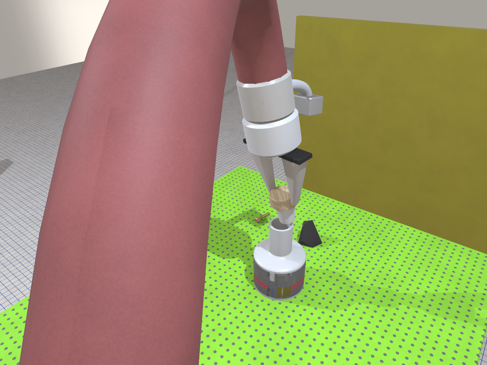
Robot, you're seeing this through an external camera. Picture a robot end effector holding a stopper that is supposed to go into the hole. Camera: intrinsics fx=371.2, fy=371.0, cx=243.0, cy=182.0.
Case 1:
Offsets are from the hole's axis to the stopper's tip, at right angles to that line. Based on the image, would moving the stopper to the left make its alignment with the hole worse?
No

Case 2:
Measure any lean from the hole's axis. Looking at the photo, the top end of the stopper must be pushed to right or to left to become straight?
right

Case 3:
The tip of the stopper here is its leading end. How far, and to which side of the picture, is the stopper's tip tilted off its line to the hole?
10° to the right

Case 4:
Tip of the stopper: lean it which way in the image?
Left
